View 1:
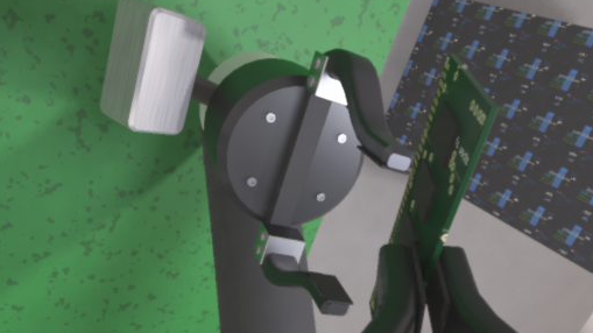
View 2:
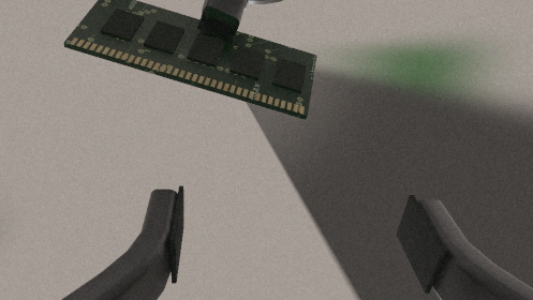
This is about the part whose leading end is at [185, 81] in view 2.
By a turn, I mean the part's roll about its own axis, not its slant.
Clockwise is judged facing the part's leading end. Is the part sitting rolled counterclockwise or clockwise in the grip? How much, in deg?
counterclockwise, 9°
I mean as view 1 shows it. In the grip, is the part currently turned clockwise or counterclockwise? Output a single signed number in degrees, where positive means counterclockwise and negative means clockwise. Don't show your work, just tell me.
-9
